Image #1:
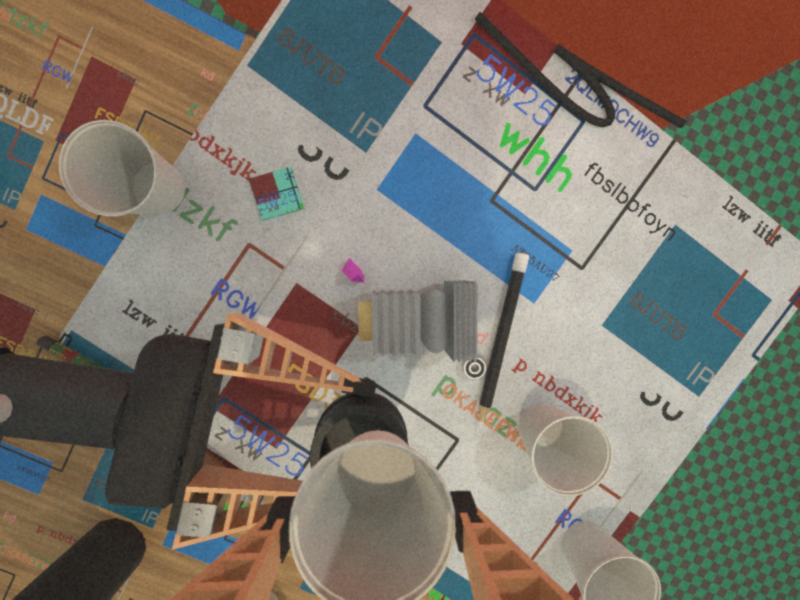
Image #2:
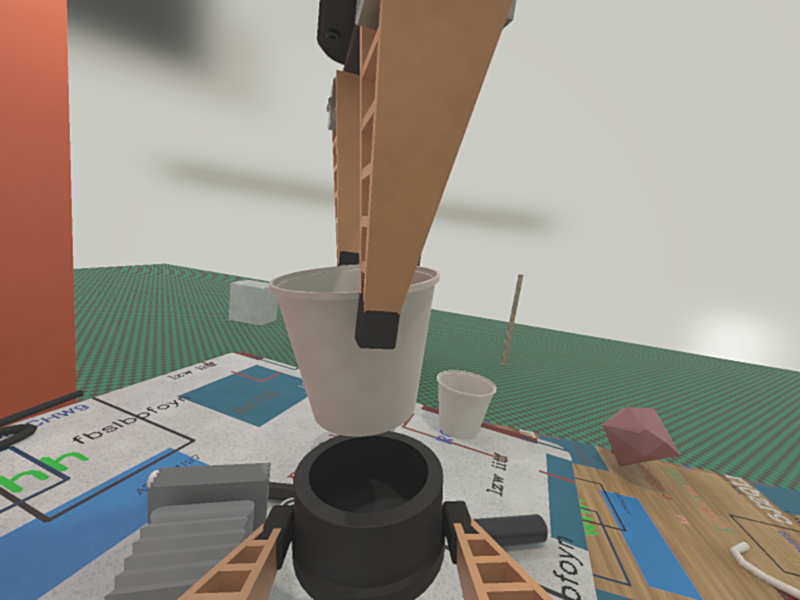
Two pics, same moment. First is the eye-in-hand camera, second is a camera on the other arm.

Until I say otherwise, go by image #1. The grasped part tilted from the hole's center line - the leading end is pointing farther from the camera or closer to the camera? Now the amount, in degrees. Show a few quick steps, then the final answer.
If it were straight, the grasped part would be seen about 23° from end-on
It's seen about 20° from end-on
Its tail end leans 23 - 20 = 3° closer to the camera, so its leading end points farther from the camera
Answer: farther, 3°
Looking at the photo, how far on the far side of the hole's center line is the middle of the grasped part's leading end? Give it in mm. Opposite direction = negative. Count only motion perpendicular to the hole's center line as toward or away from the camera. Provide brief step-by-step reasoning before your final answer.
Image #1: leading end at (377,470), hole at (360,455)
Image #2: leading end at (365,406), hole at (369,468)
Let g be the gap along the axis, d the offset away from image #1's camera, and s the offset to the right in image #1
s ≈ 9.1 mm
In image #1 it looks 6.9 mm out along the axis: 0.36 g + 0.93 d - 0.05 s = 6.9
In image #2 it looks 22.2 mm out along the axis: 0.82 g + 0.08 d + 0.57 s = 22.2
Solving: g = 20.8 mm, d = -0.1 mm
Answer: -0.1
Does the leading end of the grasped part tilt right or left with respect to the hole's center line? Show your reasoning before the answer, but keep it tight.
Leading end at (377,470)
50 mm back along its center line: (373,523)
If it were straight, that would be at (379,530)
The difference has a component of 6.6 px left
At about 2.75 px/mm, that's 6.6 / 2.75 = 2.4 mm
Its tail end leans asin(2.4 / 50) = 3° that way, so its leading end points right
Answer: right
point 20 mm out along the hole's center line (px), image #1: (358,471)
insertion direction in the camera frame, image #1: [-0.08, 0.04, 1.00]
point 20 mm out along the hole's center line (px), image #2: (368,419)
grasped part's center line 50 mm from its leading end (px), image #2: (356,280)
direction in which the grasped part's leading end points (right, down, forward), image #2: [0.04, 0.97, 0.23]
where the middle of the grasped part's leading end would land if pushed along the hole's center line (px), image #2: (365,454)
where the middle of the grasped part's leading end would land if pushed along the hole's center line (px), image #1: (376,454)
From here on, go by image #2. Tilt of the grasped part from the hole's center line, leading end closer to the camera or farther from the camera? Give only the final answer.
farther
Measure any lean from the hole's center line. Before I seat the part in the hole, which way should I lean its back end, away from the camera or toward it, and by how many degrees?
Away from the camera, by 3 degrees.
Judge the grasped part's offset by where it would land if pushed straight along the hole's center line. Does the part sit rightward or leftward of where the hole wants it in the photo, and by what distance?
Leftward, 1.4 mm
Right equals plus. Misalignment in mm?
-1.4 mm
